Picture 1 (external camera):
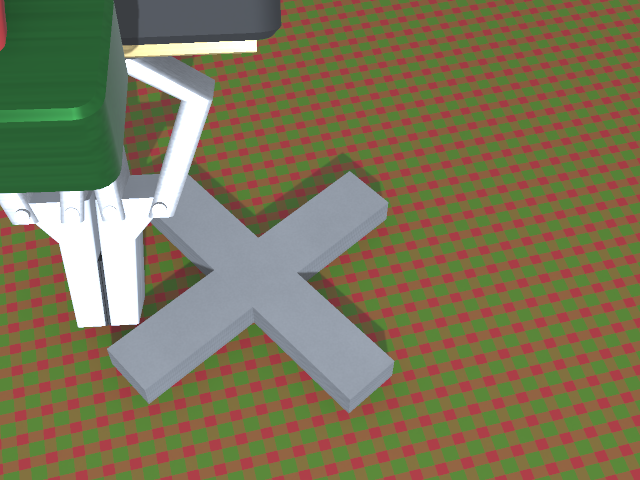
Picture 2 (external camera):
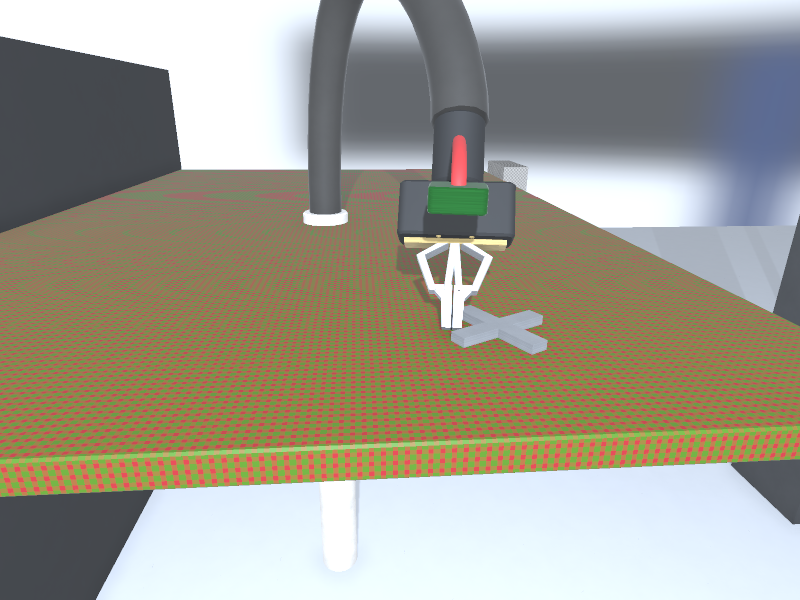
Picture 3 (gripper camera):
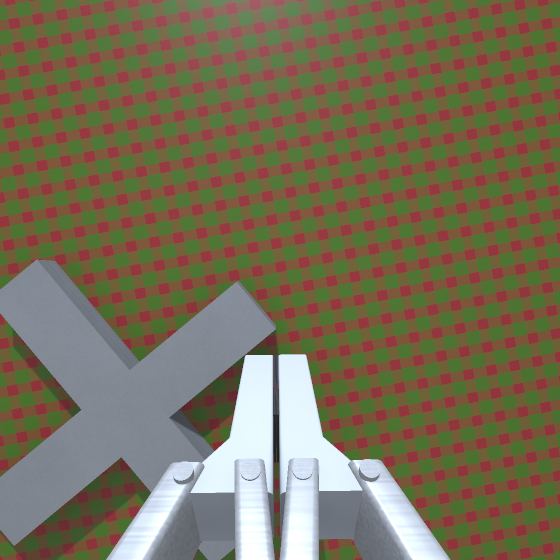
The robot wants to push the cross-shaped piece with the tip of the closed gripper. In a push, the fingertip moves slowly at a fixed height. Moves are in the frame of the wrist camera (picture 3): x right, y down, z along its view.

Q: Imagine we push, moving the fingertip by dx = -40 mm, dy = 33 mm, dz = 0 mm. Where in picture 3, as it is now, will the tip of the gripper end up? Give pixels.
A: [157, 476]

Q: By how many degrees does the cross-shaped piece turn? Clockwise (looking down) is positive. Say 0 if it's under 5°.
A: 27
